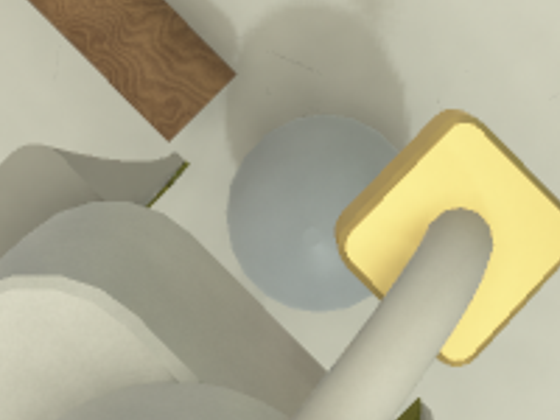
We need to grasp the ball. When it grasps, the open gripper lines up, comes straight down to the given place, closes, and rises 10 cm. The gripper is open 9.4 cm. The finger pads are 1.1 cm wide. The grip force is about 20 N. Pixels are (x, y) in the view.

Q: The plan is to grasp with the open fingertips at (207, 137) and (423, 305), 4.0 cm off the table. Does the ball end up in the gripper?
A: Yes
